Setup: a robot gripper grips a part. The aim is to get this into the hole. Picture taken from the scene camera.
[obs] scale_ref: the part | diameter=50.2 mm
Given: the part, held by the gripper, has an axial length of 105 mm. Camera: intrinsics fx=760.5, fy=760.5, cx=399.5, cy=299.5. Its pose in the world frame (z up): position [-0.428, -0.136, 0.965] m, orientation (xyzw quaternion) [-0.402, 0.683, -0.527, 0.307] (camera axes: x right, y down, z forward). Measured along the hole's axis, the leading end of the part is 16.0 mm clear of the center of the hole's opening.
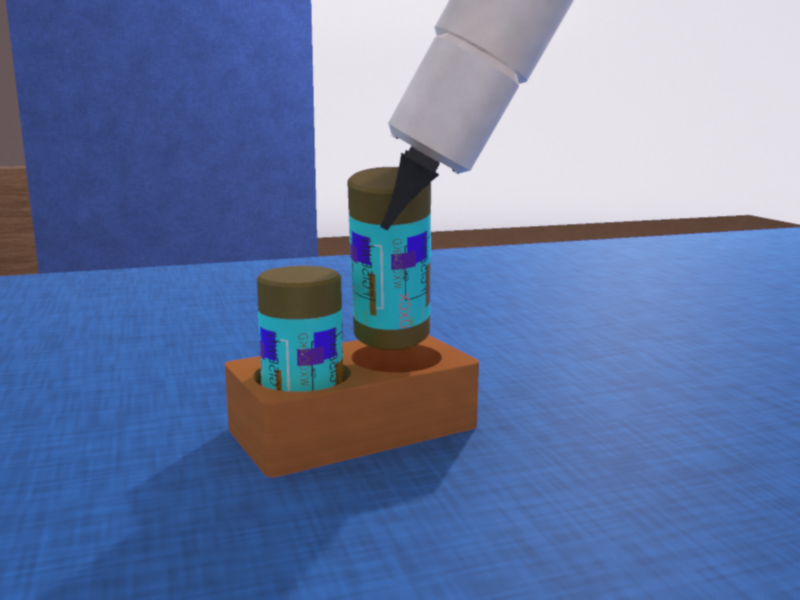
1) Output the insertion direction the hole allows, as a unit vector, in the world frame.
[0.00, 0.00, -1.00]

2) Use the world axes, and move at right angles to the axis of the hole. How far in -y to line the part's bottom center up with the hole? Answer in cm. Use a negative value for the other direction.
0.17

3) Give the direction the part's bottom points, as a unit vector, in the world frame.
[0.16, -0.11, -0.98]

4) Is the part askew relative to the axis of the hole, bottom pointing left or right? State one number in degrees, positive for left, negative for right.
-1

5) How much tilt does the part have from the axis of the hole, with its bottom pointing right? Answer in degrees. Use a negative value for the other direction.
1

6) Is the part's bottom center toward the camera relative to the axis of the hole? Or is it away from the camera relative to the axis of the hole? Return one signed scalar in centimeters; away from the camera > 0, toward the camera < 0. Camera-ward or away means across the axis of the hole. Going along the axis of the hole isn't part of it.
0.18

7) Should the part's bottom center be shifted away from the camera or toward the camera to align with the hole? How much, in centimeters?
0.18 cm toward

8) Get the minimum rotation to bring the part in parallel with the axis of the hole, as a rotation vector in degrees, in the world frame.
[6, 9, 0]

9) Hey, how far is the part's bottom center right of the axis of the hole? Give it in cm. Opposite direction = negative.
-0.30

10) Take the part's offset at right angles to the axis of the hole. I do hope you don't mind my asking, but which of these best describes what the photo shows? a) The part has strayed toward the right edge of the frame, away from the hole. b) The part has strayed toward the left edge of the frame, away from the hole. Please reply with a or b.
b

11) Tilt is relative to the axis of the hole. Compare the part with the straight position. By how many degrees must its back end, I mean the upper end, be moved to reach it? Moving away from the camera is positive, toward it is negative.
+11°

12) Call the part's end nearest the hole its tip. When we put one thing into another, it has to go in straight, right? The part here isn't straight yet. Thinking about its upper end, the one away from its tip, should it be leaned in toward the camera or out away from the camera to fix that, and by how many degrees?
Out away from the camera, 11 degrees.
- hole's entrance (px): [396, 356]
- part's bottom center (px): [391, 332]
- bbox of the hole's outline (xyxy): [351, 342, 441, 372]
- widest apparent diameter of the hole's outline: 91 px
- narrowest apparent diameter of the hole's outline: 30 px
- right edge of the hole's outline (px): [441, 356]
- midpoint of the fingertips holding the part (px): [386, 222]
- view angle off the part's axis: 61°
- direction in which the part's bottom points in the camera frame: [0.01, 0.90, 0.44]
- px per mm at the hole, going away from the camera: 0.5
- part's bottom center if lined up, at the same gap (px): [396, 333]
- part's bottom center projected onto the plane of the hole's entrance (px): [391, 355]
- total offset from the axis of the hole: 0.35 cm
